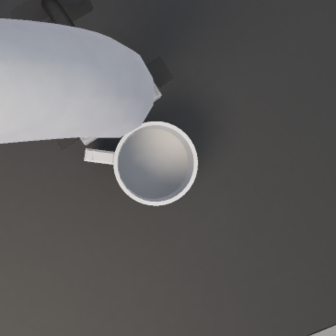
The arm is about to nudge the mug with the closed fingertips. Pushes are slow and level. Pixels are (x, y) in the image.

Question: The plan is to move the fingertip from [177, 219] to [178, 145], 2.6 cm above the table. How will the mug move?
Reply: It slides, and turns counterclockwise by about 50° (seen from above).
